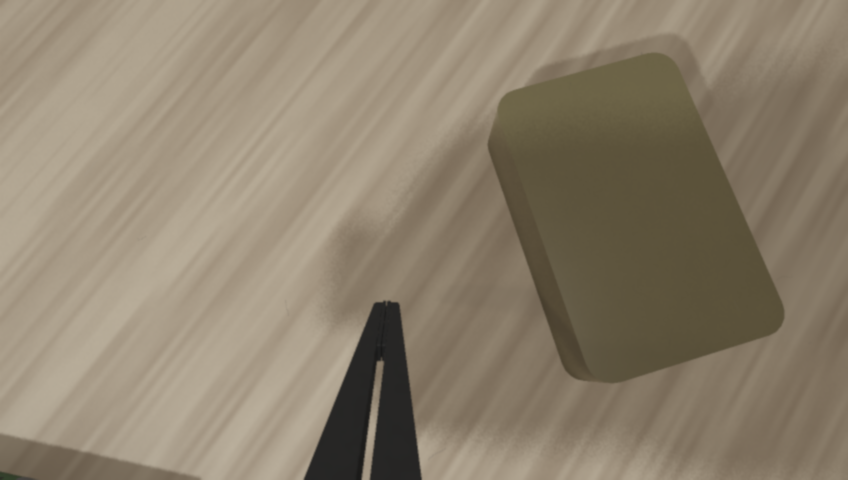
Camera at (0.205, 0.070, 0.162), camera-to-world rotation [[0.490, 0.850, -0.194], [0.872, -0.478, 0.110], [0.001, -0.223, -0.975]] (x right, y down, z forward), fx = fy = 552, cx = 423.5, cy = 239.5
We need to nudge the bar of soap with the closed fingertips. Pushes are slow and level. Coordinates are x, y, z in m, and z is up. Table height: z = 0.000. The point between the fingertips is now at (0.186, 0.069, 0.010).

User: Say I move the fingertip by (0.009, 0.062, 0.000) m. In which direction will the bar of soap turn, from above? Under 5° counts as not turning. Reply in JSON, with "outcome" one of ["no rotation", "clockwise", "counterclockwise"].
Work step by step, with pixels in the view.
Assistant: The push goes from (387, 307) to (596, 228).
In the view, it goes mostly right.
The center of mass is at (619, 218).
The push's line passes through the center of mass.
Pushing right, through the center of mass, slides it with almost no turn.
Answer: {"outcome": "no rotation"}
